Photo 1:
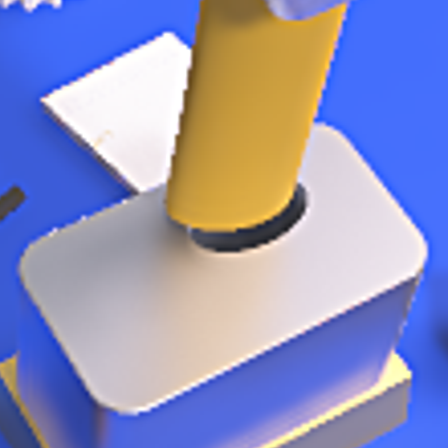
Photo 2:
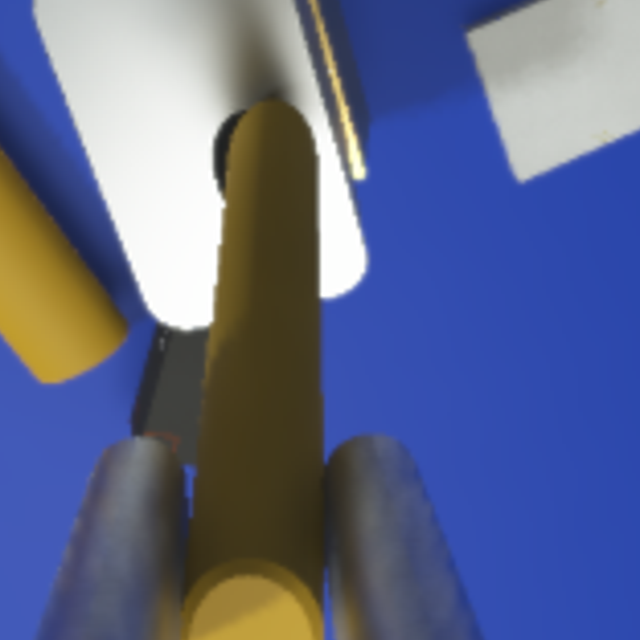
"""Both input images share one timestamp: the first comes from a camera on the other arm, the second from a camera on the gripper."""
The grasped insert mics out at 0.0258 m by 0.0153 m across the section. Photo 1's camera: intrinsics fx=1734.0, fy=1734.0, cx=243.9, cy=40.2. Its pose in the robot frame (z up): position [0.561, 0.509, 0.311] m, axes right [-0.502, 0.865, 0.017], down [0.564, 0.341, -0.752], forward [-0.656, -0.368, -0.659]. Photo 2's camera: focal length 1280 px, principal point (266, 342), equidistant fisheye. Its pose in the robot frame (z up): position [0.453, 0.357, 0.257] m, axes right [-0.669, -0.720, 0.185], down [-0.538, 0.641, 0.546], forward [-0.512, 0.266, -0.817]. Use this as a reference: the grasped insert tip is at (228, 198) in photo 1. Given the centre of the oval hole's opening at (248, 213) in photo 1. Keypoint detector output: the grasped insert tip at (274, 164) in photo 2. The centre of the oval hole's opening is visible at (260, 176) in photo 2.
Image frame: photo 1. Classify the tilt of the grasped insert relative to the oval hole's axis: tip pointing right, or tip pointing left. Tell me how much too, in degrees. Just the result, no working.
2° left

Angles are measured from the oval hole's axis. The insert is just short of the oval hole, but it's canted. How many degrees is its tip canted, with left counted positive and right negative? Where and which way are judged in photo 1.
+2°

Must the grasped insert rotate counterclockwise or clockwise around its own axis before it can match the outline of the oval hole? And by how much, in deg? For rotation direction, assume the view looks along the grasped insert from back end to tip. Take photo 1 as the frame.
15° counterclockwise

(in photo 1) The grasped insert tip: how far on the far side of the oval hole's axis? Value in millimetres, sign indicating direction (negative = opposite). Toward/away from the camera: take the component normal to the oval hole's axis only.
0

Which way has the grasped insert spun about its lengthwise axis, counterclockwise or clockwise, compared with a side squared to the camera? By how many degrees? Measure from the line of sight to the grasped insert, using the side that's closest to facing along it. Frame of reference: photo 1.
28° counterclockwise

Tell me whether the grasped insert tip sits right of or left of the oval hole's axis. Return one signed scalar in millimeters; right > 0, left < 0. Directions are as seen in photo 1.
-4

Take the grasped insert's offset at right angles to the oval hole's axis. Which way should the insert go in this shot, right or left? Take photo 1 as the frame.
It should go right.

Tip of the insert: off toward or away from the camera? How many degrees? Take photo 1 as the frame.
Away, 2°
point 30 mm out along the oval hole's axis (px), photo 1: (267, 119)
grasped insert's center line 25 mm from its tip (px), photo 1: (245, 124)
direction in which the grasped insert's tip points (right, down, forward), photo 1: [-0.14, 0.61, 0.78]
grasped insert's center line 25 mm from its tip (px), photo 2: (270, 245)
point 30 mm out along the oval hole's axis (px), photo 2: (262, 272)
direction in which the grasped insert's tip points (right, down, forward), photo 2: [0.03, -0.60, 0.80]
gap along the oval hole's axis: 3 mm
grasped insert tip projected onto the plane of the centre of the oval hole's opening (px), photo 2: (273, 156)
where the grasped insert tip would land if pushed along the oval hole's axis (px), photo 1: (226, 206)
